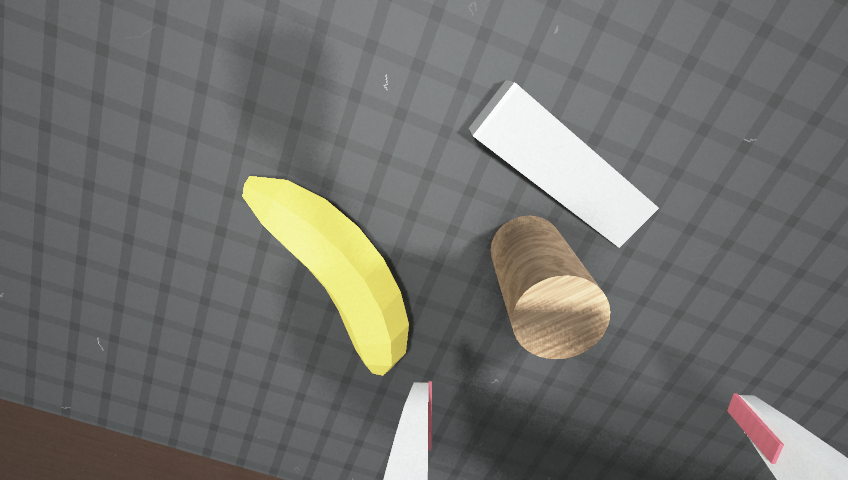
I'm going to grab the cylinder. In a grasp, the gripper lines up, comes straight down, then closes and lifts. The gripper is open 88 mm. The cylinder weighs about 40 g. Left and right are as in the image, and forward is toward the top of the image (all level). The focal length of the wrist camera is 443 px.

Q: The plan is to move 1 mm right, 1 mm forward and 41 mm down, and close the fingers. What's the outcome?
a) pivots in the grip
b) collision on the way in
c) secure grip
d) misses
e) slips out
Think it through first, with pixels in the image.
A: Open fingertips: (435, 313) and (666, 322)
Their height above the table: 61 mm
Way in: clear.
The fingers overlap it by 4 mm from their tips.
Width at the pads: 35 mm
Once gripped, the pads press on it head-on.
Weight: about 40 g
Center of mass: (540, 278), 2 mm horizontally from the middle of where it's gripped
The pads can hold that.
Answer: c
